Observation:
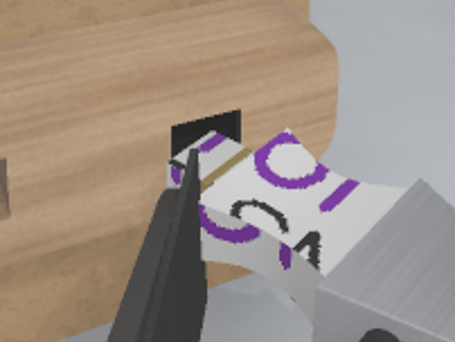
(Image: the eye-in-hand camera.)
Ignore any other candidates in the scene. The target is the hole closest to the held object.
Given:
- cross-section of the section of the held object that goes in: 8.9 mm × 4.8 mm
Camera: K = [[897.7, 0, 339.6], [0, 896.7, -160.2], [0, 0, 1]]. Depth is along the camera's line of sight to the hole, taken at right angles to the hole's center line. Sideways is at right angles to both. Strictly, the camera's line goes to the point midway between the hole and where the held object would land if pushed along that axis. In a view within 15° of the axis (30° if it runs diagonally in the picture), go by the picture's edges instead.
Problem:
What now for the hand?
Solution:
Tilt the held object's tail end 24° to the left and 14° nearer to the camera, pivoting on its leading end. Shift the held object 0.0036 m to the right and 0.0026 m further from the camera. Then slide it straight in.

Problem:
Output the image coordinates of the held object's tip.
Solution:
[189, 160]

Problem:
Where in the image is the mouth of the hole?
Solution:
[206, 136]

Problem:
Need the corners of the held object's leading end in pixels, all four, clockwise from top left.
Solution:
[166, 162], [211, 131], [210, 159], [166, 191]

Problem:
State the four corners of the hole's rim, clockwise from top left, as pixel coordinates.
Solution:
[174, 128], [238, 111], [237, 144], [174, 161]

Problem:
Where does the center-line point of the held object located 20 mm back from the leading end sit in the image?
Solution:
[310, 227]

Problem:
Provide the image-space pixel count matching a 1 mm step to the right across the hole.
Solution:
7.4

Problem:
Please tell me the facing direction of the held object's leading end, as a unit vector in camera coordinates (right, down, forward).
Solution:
[-0.83, -0.22, 0.52]

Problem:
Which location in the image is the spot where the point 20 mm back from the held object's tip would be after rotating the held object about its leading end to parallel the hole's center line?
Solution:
[247, 260]

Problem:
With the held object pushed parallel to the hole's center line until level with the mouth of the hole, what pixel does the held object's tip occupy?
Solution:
[176, 139]

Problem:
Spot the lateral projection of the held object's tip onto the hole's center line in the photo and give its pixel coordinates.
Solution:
[220, 157]
